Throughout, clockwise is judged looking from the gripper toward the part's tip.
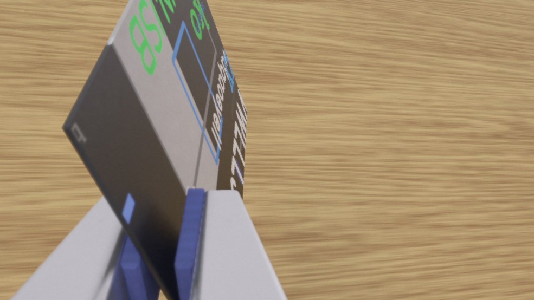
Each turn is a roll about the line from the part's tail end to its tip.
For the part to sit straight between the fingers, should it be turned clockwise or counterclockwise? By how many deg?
16 deg clockwise
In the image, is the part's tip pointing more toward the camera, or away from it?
away
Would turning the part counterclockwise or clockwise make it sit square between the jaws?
clockwise
